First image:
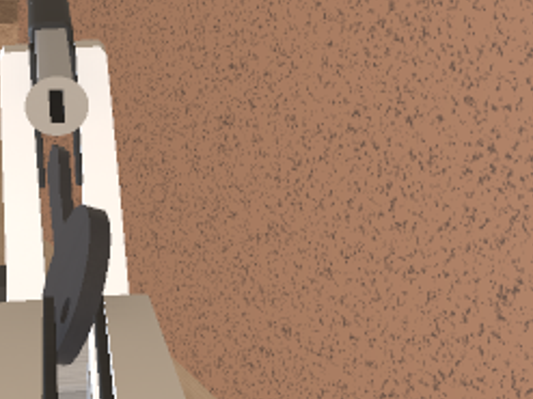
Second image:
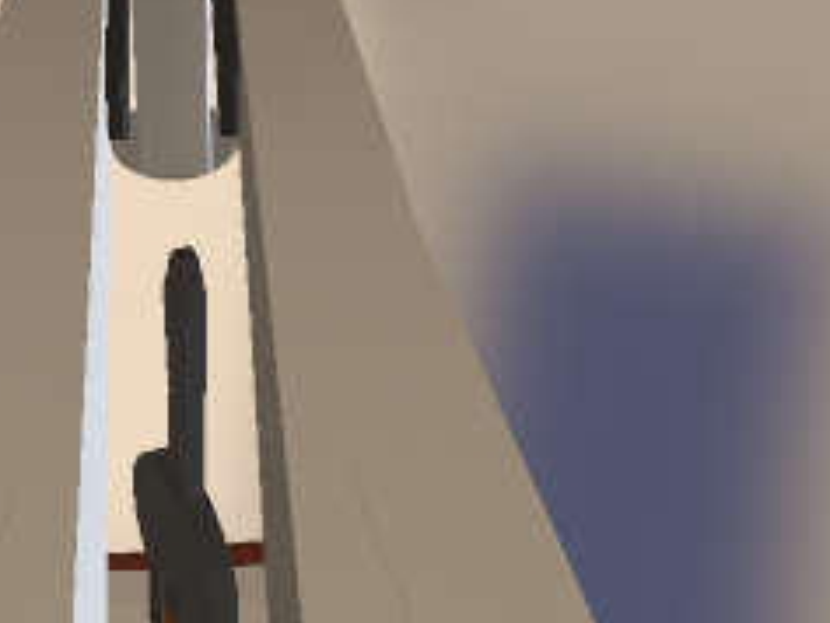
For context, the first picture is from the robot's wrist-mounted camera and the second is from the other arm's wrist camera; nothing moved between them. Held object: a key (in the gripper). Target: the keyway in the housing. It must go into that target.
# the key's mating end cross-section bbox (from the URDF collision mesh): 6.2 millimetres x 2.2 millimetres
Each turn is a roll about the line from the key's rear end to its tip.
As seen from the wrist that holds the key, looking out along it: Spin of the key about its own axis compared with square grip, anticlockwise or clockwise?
clockwise
